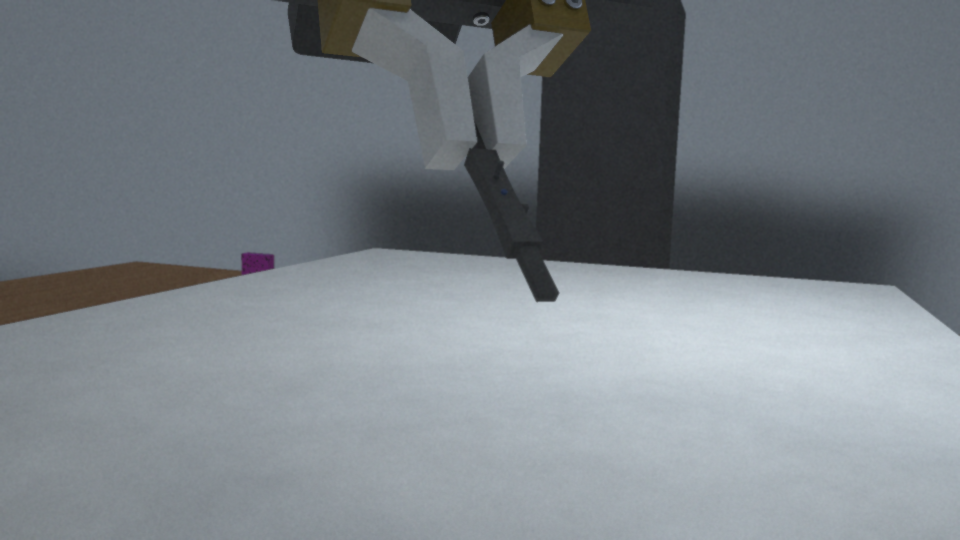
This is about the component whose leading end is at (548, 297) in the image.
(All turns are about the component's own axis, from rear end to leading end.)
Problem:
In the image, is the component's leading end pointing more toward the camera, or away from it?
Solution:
Toward
